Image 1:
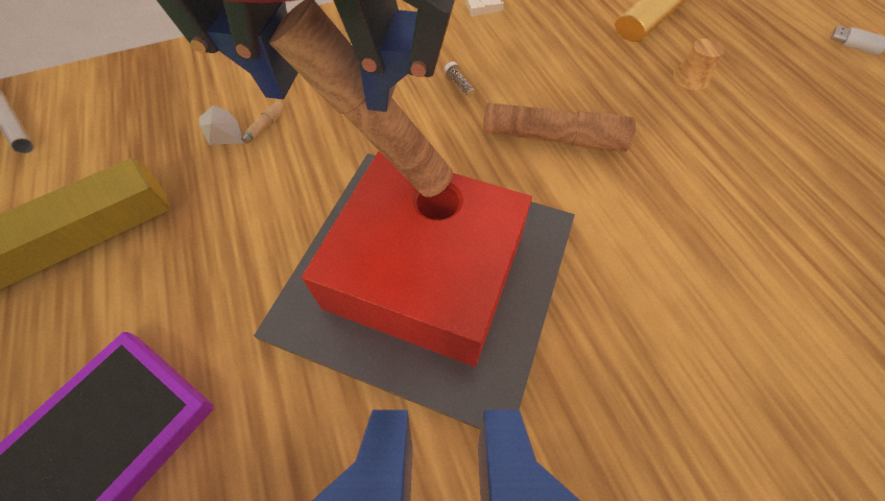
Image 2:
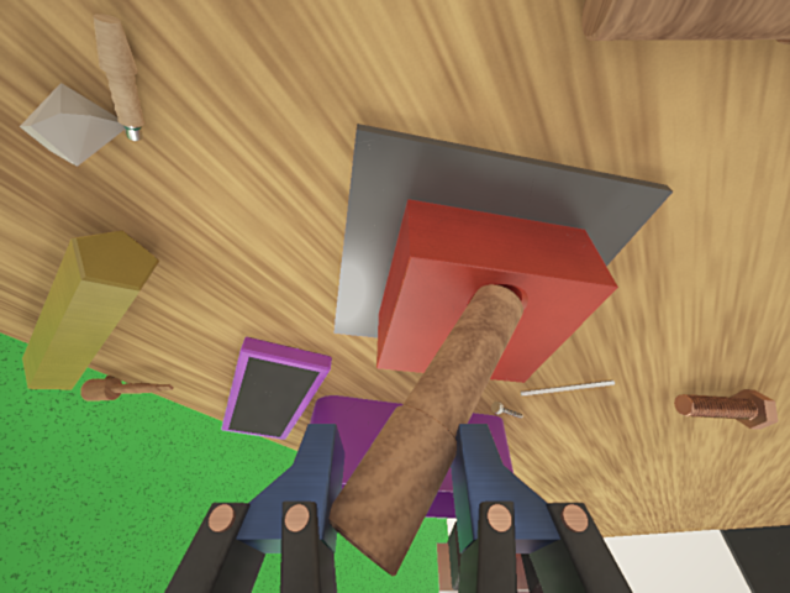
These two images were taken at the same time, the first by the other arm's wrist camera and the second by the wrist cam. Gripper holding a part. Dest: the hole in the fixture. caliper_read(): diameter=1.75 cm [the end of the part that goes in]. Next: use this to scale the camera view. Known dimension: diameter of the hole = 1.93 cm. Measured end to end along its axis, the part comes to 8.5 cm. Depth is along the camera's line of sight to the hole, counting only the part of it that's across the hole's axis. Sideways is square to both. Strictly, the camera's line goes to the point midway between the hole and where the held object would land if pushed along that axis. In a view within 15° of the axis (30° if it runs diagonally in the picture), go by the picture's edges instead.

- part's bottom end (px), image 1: (437, 182)
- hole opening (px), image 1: (437, 199)
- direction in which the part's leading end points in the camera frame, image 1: [0.54, 0.50, 0.68]
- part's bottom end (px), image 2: (499, 302)
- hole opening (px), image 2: (497, 304)
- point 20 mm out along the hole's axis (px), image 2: (508, 349)
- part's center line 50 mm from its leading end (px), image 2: (432, 418)
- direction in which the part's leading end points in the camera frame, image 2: [0.54, -0.63, 0.56]
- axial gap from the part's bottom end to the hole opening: 4.4 mm
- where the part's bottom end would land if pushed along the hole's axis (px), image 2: (496, 293)
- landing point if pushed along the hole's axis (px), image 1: (437, 188)
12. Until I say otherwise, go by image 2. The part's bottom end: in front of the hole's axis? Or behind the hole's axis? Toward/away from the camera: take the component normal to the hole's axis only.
in front
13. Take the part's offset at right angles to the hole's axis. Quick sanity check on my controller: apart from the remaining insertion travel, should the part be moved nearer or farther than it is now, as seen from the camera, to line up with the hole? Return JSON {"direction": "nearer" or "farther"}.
{"direction": "farther"}
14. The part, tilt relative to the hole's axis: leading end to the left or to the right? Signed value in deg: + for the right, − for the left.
+30
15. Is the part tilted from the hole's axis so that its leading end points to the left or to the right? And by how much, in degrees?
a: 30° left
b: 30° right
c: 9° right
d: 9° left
b
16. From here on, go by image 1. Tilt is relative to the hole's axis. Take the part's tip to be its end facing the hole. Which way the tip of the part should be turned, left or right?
It should be turned to the left.
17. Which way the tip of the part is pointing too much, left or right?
It points too much to the right.
